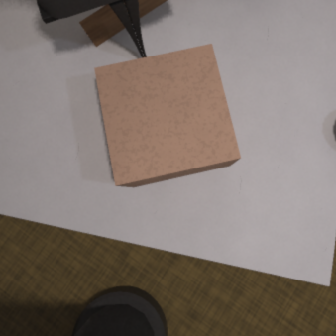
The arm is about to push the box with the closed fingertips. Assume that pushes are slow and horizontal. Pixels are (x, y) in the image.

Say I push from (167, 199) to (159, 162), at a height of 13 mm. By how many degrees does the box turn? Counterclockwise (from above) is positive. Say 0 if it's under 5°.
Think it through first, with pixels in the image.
In the image, it goes mostly up.
The center of mass is at (169, 122). Projected to the push's height, it's at (171, 127).
The push's line passes left of the center of mass.
Pushing up, left of the center of mass, turns it clockwise.
Answer: -7
